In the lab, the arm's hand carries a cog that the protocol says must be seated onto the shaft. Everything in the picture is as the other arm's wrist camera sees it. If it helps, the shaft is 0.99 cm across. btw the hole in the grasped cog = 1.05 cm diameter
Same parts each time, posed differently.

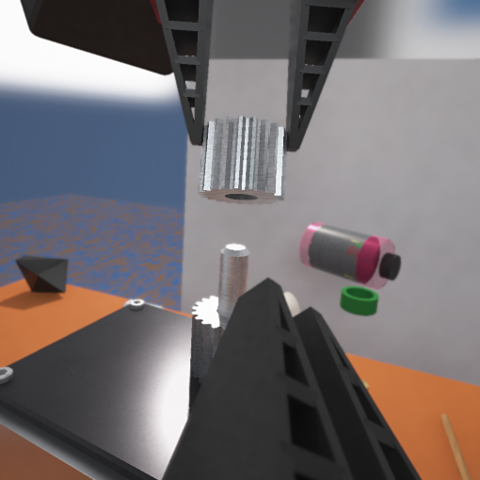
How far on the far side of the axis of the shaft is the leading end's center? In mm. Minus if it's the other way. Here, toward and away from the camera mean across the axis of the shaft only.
-4.6
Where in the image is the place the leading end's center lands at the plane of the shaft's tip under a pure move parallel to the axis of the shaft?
[237, 251]

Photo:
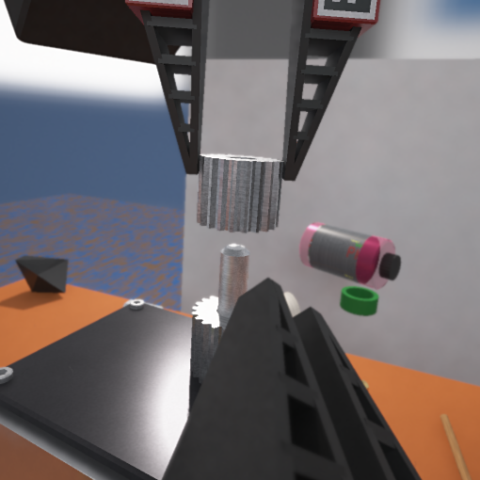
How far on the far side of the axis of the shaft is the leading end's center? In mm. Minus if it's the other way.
0.0
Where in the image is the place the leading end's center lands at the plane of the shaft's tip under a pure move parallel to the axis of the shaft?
[235, 247]

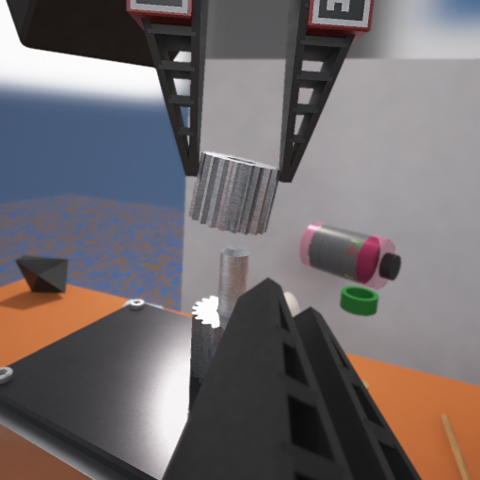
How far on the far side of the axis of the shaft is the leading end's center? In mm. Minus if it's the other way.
3.6
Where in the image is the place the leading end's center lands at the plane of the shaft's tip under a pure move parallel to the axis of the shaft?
[226, 243]

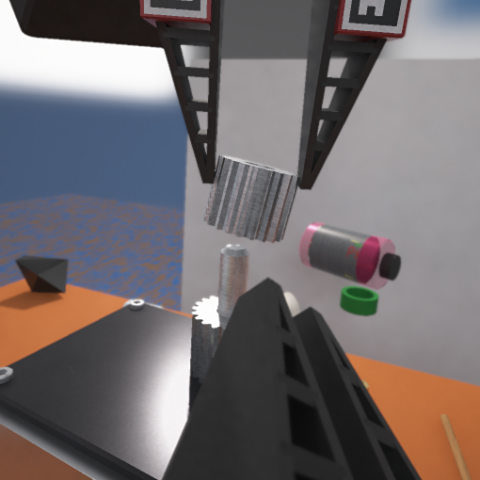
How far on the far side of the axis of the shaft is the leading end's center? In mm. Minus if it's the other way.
-0.2
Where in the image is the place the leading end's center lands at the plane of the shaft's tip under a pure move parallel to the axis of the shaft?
[242, 247]

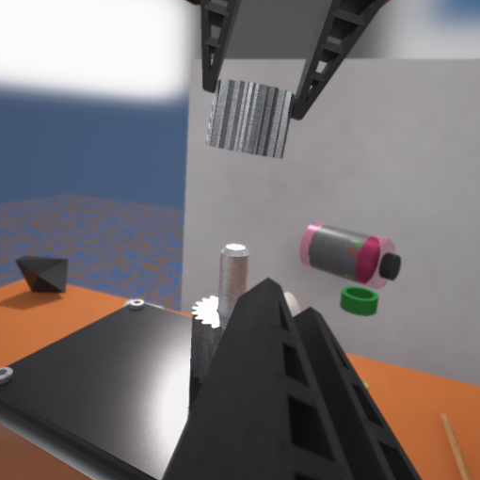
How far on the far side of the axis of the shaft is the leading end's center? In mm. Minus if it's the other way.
10.8
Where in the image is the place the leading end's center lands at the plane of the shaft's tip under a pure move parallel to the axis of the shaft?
[238, 238]

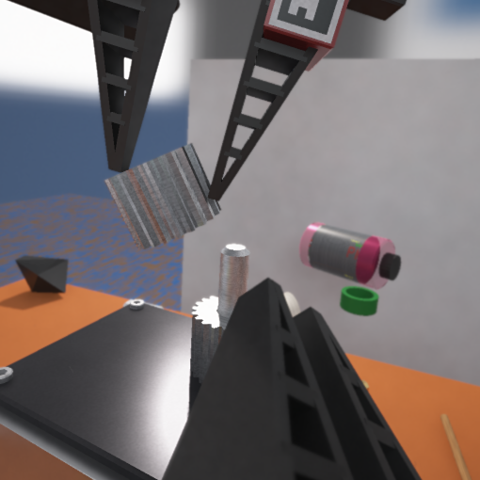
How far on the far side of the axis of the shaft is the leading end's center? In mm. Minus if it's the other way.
-11.6
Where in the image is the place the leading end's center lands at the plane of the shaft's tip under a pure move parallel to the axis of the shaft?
[178, 255]

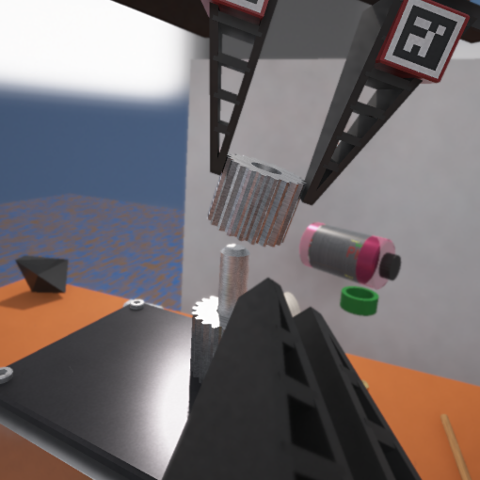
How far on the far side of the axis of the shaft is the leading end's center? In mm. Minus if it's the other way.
1.7
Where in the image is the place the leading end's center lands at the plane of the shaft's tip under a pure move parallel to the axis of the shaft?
[244, 246]

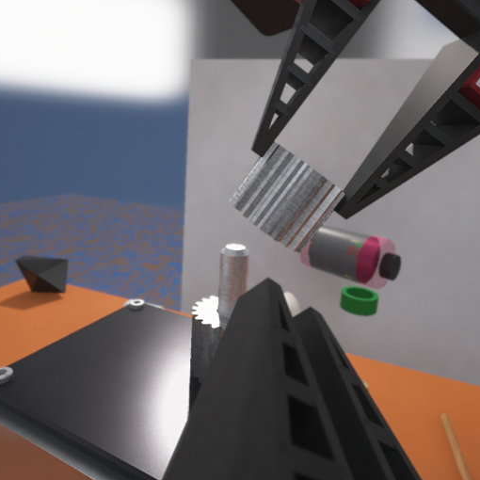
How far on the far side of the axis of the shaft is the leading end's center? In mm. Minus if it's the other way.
-10.5
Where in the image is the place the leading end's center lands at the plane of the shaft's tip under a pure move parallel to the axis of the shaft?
[262, 258]
